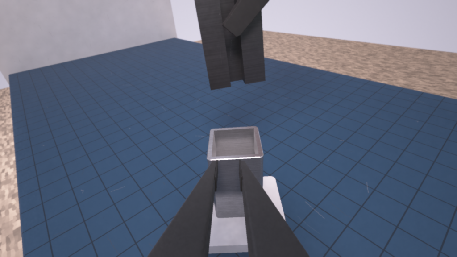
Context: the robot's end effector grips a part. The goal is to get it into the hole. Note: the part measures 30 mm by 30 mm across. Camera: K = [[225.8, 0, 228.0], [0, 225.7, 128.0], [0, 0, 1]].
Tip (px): [234, 77]
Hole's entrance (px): [234, 141]
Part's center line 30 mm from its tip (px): [227, 22]
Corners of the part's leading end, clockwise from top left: [208, 75], [253, 67], [265, 80], [210, 90]
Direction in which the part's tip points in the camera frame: [0.13, 0.86, 0.49]
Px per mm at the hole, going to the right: 1.4
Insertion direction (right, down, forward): [0.07, 0.83, 0.55]
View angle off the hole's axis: 53.6°
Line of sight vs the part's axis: 73.0°
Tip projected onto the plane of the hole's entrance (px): [237, 141]

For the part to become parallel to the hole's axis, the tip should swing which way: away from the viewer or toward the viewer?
Away

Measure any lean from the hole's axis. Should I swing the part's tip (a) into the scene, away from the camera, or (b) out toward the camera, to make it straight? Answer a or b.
a

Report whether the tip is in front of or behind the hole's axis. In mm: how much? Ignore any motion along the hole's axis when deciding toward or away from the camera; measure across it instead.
In front, 0.1 mm

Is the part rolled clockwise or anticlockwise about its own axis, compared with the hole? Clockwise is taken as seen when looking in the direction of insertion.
Anticlockwise

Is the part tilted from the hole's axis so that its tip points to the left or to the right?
Right

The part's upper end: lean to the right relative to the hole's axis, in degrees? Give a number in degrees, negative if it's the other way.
-3.6

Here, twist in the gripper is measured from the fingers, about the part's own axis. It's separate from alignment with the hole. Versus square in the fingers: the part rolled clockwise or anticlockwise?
Clockwise
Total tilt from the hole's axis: 5.1°
